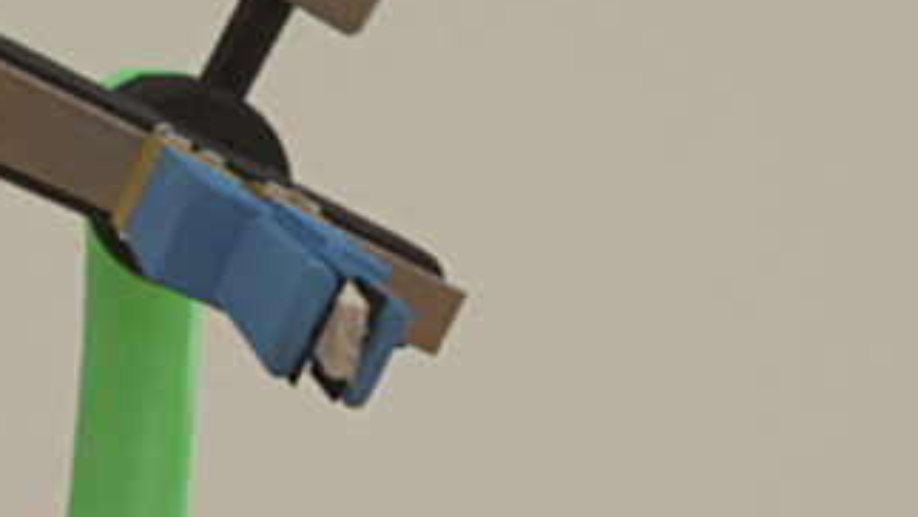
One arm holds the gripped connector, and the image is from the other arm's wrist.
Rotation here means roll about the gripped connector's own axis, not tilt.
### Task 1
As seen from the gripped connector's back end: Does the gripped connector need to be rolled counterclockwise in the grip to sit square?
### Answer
yes

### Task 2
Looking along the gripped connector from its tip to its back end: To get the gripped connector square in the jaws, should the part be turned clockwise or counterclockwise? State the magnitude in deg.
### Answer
clockwise, 17 degrees

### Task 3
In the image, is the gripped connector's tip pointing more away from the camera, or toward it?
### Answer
toward
